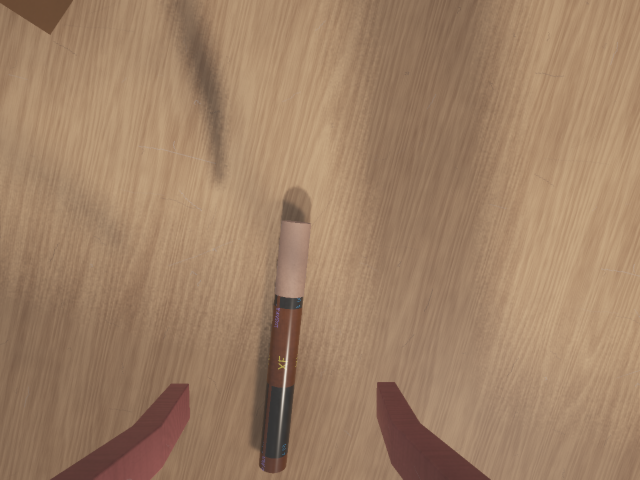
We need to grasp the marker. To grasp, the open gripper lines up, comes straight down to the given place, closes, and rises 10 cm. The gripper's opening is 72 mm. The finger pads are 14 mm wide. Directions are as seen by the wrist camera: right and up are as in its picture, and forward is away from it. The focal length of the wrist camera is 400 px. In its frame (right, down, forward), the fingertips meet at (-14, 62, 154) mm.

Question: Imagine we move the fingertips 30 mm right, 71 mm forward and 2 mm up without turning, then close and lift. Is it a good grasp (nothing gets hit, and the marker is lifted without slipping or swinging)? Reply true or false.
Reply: false

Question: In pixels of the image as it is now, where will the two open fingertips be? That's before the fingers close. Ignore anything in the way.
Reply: (284, 346) and (411, 345)

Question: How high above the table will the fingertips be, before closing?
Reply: 7 mm
